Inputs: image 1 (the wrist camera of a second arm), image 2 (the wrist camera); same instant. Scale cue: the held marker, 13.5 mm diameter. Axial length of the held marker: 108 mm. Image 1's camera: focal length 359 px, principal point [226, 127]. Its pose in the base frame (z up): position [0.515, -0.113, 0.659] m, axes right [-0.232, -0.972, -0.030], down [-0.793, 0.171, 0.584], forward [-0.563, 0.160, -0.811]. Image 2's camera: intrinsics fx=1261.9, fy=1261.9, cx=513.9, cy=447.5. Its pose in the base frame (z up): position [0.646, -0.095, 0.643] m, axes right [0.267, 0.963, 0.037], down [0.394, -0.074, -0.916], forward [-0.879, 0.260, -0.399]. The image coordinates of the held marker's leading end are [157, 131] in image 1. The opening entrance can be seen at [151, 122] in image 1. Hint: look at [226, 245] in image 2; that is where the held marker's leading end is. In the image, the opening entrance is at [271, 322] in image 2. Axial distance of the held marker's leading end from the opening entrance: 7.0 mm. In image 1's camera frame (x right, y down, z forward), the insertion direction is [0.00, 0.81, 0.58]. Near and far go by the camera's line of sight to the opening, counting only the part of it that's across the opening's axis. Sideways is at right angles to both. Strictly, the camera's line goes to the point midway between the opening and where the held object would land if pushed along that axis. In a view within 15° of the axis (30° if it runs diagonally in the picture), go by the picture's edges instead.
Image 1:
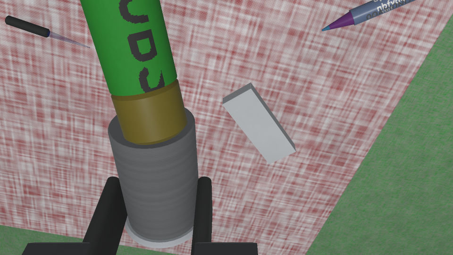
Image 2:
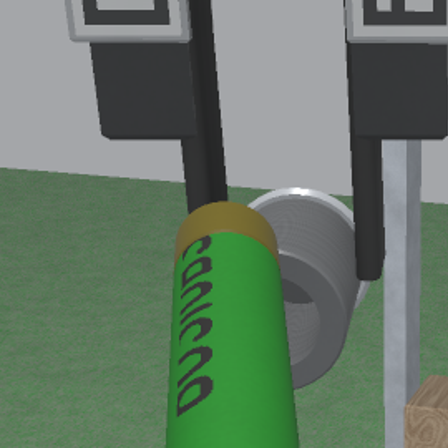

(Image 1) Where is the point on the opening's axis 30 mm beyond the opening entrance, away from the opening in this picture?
[134, 1]
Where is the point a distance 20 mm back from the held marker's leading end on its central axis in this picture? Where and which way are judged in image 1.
[130, 36]
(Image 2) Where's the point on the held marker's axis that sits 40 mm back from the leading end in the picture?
[231, 399]
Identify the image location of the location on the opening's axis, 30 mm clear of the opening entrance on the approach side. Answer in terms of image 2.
[237, 399]
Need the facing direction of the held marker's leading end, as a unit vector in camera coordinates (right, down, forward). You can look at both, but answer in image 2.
[-0.20, -0.55, 0.81]
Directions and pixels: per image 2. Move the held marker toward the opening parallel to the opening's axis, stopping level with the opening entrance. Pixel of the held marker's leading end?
[235, 232]
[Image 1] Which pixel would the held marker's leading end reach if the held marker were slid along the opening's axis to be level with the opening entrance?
[160, 156]
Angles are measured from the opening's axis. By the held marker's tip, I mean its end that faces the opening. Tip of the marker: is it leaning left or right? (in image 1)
Right.
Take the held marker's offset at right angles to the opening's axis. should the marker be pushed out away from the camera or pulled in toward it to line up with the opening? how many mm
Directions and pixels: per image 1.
pushed out away from the camera, 13.9 mm
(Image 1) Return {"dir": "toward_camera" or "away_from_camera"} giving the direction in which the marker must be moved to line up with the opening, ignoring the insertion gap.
{"dir": "away_from_camera"}
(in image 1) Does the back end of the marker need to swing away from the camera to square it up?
No
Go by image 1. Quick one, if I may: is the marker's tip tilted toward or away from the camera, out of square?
Toward
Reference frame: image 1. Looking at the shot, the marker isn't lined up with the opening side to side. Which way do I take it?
Left
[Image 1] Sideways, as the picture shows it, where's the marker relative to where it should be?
Too far right
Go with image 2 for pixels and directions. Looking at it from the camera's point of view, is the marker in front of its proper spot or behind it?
front
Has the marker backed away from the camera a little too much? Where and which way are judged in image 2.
No
